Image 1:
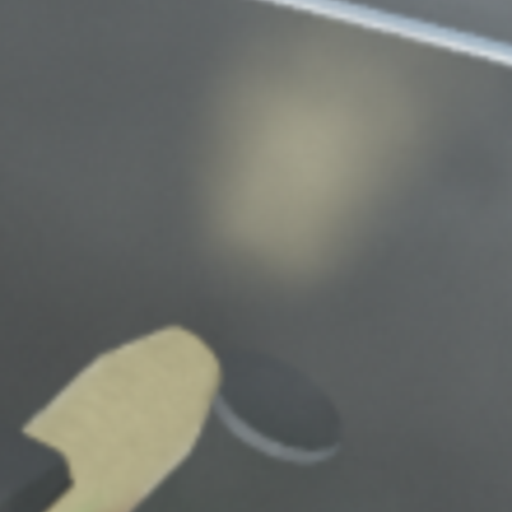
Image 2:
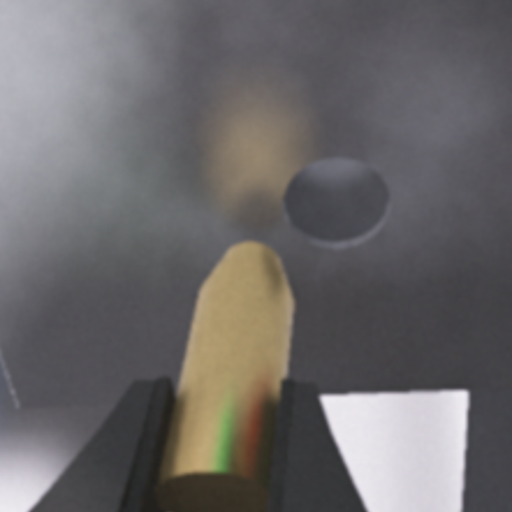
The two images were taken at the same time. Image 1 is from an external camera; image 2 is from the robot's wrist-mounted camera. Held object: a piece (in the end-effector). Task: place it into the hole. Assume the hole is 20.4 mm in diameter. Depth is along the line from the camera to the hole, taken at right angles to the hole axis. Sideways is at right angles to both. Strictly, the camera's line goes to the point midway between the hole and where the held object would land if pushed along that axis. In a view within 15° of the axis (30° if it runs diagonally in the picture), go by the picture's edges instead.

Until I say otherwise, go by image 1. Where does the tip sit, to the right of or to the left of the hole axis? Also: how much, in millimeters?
left, 12.4 mm

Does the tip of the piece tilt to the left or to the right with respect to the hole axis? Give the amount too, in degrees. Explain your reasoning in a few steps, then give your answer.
Tip at (188, 360)
20 mm back along its center line: (90, 457)
If it were straight, that would be at (111, 472)
The difference has a component of 26.2 px to the left
At about 8.26 px/mm, that's 26.2 / 8.26 = 3.2 mm
Its tail end leans asin(3.2 / 20) = 9° that way, so its tip points to the right
Answer: right, 9°

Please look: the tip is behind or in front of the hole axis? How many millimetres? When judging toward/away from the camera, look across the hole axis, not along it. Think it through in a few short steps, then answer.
Image 1: tip at (188, 360), hole at (272, 407)
Image 2: tip at (252, 262), hole at (336, 205)
Let g be the gap along the axis, d the offset away from image 1's camera, and s the offset to the right in image 1
s ≈ -12.4 mm
In image 1 it looks 0.8 mm out along the axis: 0.82 g + 0.57 d + 0.01 s = 0.8
In image 2 it looks -15.9 mm across the axis (right is positive): 0.88 d + 0.48 s = -15.9
Solving: g = 9.0 mm, d = -11.3 mm
Answer: in front, 11.3 mm

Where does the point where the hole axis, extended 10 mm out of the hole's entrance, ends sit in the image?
(238, 460)

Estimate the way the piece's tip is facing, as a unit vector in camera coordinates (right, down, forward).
[0.54, -0.53, 0.66]

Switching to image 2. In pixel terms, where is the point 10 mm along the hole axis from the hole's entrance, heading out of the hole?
(338, 235)

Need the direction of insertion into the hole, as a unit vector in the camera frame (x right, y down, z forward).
[-0.07, -0.56, 0.83]

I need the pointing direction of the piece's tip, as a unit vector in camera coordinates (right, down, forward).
[0.00, -0.68, 0.74]

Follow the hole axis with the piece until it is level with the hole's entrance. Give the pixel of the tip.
(255, 233)

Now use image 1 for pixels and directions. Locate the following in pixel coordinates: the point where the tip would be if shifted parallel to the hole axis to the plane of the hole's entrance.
(221, 312)

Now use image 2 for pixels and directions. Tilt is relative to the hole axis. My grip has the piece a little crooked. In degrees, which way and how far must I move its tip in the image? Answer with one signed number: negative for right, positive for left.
3°
